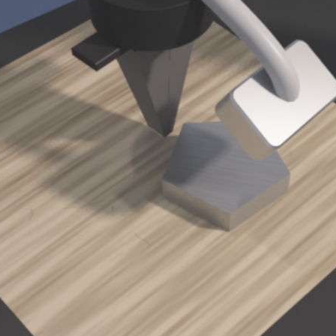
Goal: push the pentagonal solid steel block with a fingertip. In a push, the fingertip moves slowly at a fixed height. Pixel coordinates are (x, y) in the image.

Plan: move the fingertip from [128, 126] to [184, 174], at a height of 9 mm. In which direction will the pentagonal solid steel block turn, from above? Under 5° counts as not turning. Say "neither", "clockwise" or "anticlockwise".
anticlockwise
